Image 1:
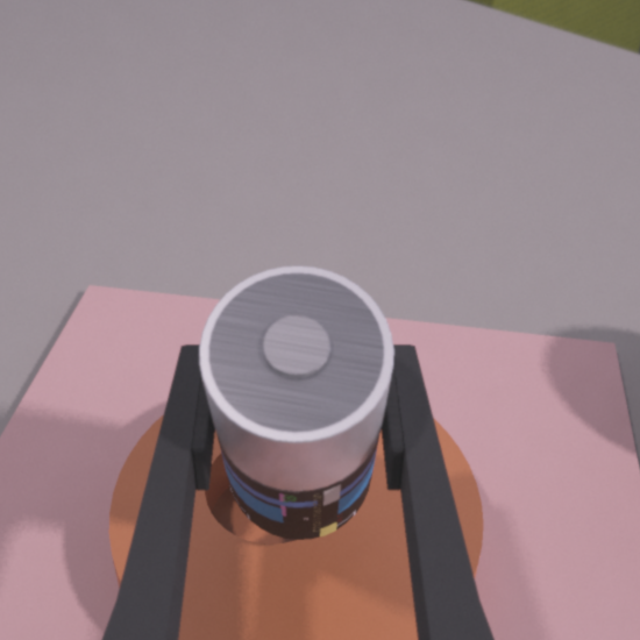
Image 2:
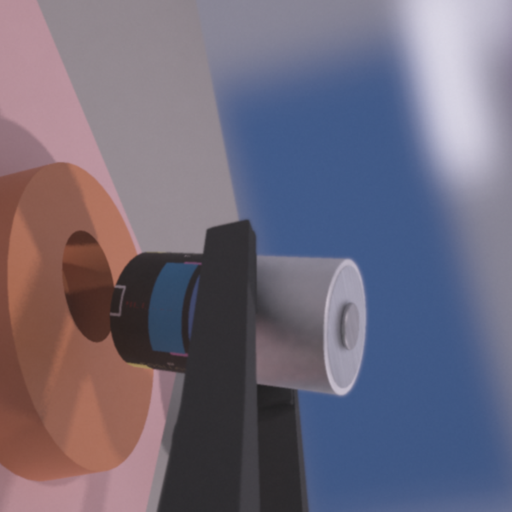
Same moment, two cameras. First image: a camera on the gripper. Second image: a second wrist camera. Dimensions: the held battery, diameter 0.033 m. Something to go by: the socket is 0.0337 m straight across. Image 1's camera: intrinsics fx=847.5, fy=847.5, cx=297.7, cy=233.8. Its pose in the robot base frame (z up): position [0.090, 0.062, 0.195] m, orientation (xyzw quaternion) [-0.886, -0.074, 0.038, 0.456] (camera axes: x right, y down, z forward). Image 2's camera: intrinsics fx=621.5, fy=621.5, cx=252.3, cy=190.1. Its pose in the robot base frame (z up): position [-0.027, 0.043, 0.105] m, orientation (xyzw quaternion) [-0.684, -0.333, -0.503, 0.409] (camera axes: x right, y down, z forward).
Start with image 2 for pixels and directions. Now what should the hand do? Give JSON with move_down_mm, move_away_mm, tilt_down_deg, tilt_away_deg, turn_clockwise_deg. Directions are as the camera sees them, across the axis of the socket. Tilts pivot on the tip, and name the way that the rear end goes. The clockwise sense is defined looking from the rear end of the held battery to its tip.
{"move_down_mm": -9.9, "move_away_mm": 1.2, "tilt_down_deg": -13, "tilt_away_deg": 16, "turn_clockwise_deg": 0}
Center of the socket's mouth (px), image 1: (273, 484)
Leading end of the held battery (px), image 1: (299, 466)
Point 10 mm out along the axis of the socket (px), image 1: (272, 457)
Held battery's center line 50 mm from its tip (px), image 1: (297, 374)
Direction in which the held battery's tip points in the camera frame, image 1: [0.01, 0.56, 0.83]
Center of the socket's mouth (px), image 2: (90, 285)
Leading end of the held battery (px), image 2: (145, 308)
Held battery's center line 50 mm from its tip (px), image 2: (306, 322)
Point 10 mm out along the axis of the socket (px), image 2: (121, 278)
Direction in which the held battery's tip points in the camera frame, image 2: [-0.90, 0.01, 0.44]
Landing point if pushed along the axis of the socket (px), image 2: (94, 318)
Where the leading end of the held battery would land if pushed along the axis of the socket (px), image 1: (299, 509)
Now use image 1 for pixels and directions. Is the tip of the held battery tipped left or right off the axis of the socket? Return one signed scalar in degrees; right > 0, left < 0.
1
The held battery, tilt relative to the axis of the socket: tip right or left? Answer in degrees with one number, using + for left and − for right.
-1
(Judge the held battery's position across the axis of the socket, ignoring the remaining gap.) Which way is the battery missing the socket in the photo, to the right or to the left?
It's missing it to the right.
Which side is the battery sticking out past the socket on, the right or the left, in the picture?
right
